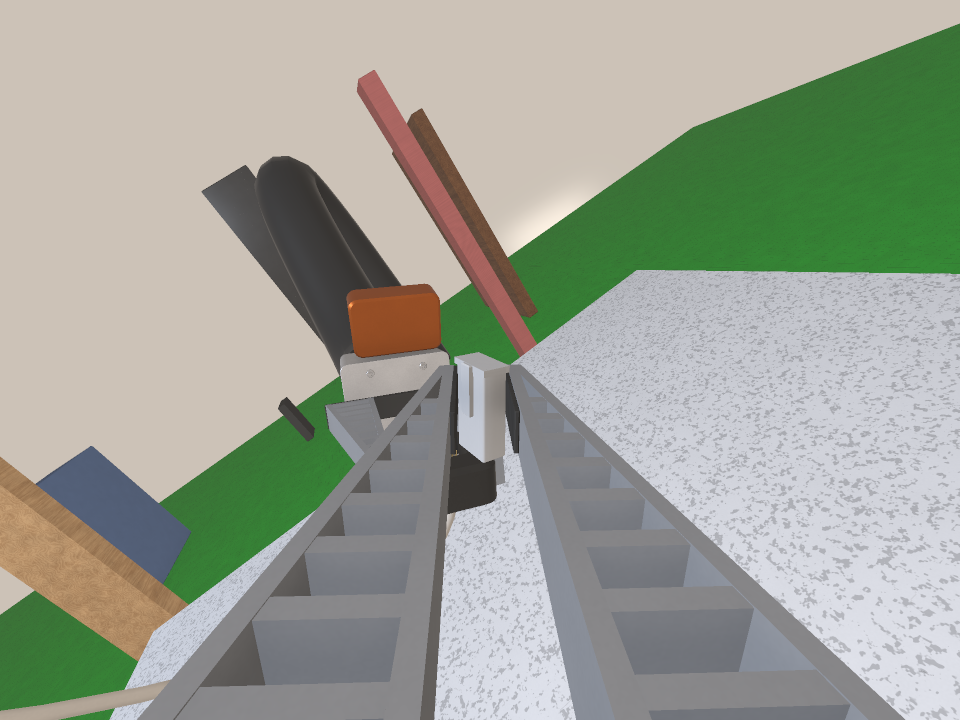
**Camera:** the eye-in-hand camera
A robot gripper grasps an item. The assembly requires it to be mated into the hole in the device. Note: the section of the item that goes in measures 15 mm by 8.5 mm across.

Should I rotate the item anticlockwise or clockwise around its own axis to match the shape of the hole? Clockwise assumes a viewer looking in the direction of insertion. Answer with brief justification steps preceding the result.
Across its tip, its midline runs from x=470, y=453 to x=492, y=445
Matched to the hole, that would run from x=468, y=451 to x=493, y=447
So it's rolled about 15° anticlockwise
Answer: Clockwise
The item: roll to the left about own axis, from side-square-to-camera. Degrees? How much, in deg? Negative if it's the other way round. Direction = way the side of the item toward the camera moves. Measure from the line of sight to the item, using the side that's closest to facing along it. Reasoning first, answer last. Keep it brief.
Across its tip, its midline runs from x=470, y=453 to x=492, y=445
Square to the camera, that would run from x=468, y=449 to x=494, y=449
So it's rolled about 33° to the right
Answer: -33
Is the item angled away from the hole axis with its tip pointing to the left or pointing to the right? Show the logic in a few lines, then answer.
Tip at x=481, y=449
20 mm back along its center line: x=481, y=391
If it were straight, that would be at x=477, y=391
The difference has a component of 3.3 px to the right
At about 3.26 px/mm, that's 3.3 / 3.26 = 1.0 mm
Its tail end leans asin(1.0 / 20) = 3° that way, so its tip points to the left
Answer: Left
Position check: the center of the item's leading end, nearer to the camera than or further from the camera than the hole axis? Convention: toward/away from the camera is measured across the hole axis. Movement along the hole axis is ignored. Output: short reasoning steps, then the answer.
Tip at x=481, y=449, hole at x=450, y=446
Gap along the axis ≈ 11.5 mm
Pushed straight in, it lands at x=483, y=480
Its miss has a component of 36.9 px nearer to the camera
Scale that way ≈ 1.46 px/mm
Offset = 36.9 / 1.46 = 25.3 mm
Answer: Nearer
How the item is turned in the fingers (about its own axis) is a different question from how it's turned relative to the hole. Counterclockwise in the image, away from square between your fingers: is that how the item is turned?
Yes
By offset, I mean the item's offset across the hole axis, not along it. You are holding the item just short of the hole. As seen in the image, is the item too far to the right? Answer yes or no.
Yes
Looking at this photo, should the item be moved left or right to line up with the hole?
It should be moved left.
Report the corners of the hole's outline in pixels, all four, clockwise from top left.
x=434, y=439, x=456, y=435, x=467, y=453, x=444, y=458
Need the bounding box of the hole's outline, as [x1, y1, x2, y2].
[434, 435, 467, 458]
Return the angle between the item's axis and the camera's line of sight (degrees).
60
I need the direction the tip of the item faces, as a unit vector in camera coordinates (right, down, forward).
[0.00, 0.95, 0.30]
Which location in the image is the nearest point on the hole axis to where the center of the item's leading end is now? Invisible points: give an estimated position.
x=448, y=418
